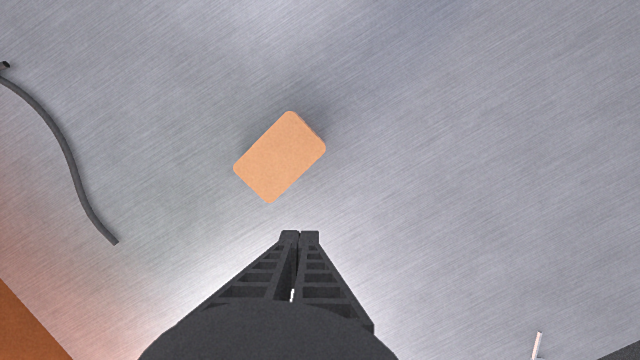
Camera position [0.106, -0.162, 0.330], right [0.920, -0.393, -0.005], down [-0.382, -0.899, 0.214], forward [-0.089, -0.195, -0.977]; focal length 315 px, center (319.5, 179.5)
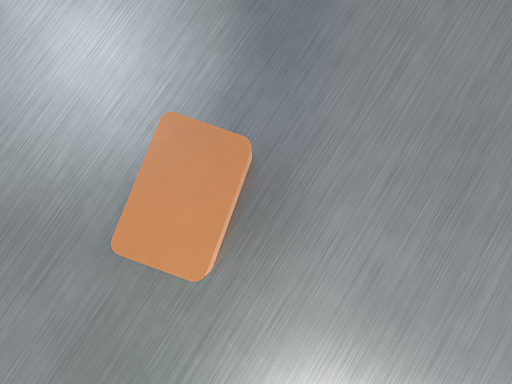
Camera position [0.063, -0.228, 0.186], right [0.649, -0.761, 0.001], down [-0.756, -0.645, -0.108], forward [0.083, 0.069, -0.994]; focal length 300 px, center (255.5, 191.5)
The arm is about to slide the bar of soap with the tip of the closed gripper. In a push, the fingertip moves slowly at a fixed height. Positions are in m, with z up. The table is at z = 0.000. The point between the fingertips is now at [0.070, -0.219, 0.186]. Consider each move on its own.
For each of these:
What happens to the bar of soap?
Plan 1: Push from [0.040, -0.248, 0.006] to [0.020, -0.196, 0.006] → It slides, and turns clockwise by about 40° (seen from above).
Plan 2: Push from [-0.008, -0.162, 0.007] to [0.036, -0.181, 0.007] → It slides, and turns counterclockwise by about 10° (seen from above).
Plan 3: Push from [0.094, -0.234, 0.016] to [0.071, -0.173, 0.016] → It slides, and turns counterclockwise by about 40° (seen from above).
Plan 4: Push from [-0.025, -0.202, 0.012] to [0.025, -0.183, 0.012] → It slides, and turns clockwise by about 15° (seen from above).
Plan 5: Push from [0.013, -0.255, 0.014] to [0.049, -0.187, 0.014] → It slides, and turns clockwise by about 15° (seen from above).
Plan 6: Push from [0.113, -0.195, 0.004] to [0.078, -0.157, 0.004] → It slides, and turns counterclockwise by about 30° (seen from above).
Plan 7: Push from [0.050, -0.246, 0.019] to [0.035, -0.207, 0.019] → It slides, and turns clockwise by about 25° (seen from above).
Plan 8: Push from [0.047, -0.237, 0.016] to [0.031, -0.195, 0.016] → It slides, and turns clockwise by about 35° (seen from above).
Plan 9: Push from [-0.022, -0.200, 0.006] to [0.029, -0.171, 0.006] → It slides, and turns clockwise by about 30° (seen from above).
